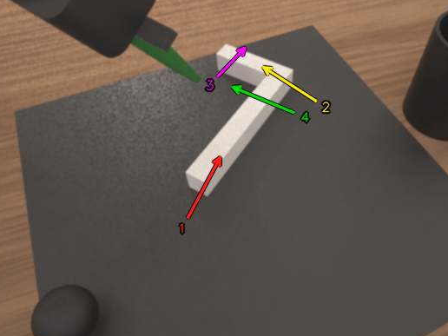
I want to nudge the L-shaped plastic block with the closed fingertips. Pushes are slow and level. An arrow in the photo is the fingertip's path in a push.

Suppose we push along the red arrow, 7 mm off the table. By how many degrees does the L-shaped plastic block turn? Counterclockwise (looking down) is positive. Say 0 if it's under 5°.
0
